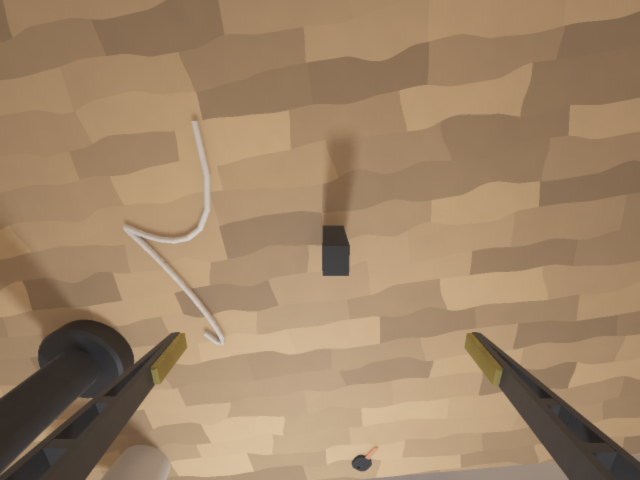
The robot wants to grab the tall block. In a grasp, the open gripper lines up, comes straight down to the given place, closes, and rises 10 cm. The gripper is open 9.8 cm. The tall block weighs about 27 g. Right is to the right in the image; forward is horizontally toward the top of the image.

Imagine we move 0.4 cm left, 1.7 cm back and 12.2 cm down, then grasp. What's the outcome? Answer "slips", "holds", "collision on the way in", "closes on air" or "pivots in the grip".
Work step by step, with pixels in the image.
Open fingertips: [259, 261] and [378, 260]
Their height above the table: 4.4 cm
Way in: clear.
The fingers overlap it by 2.1 cm from their tips.
Width at the pads: 2.4 cm
Once gripped, the pads press on it head-on.
Weight: about 27 g
Center of mass: [334, 247], 0.7 cm horizontally from the middle of where it's gripped
The pads can hold that.
Answer: holds
